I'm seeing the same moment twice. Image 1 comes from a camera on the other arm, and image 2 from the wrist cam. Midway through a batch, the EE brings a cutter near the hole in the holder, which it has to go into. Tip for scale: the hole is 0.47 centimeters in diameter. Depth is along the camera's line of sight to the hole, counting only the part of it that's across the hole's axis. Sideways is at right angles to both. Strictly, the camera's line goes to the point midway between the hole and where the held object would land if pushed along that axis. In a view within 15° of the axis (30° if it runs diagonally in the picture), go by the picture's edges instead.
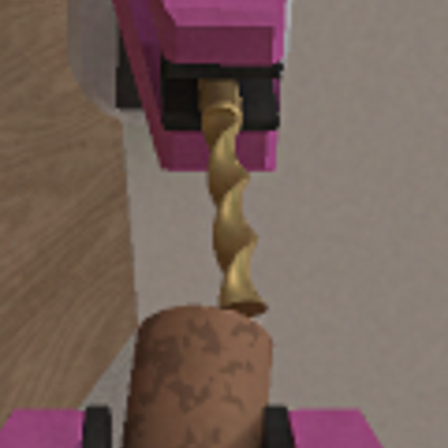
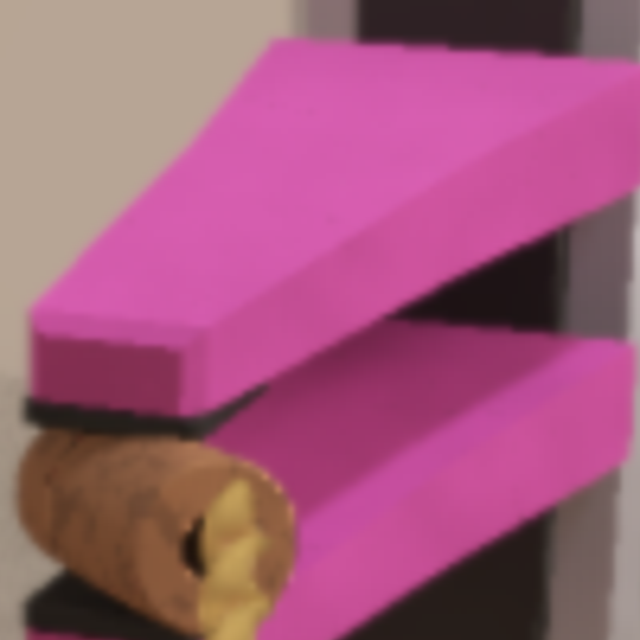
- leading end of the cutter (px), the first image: (243, 310)
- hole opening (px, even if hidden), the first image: (205, 337)
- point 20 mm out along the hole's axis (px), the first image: (226, 154)
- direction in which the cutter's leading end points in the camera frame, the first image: [0.04, 0.53, -0.85]
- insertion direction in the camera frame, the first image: [-0.11, 0.82, -0.56]
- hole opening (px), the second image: (217, 549)
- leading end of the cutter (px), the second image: (236, 511)
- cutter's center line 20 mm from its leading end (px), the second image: (237, 627)
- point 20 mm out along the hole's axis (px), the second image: (351, 613)
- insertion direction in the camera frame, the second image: [-0.43, -0.07, 0.90]
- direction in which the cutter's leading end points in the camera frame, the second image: [-0.03, -0.22, 0.98]
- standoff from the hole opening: 3.1 mm
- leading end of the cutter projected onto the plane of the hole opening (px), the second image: (218, 502)
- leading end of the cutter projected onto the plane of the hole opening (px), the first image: (240, 340)
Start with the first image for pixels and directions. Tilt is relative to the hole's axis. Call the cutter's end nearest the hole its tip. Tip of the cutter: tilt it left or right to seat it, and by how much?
Left by 7°
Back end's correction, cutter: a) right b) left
a
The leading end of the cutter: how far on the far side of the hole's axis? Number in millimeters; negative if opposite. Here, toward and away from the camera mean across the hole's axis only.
-0.2
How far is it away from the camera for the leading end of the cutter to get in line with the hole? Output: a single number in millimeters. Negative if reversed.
0.2
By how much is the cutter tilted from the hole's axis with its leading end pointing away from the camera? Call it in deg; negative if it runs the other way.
-24
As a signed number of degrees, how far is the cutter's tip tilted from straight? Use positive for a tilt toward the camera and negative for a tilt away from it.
+24°
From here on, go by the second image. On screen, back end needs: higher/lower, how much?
Higher, 18°
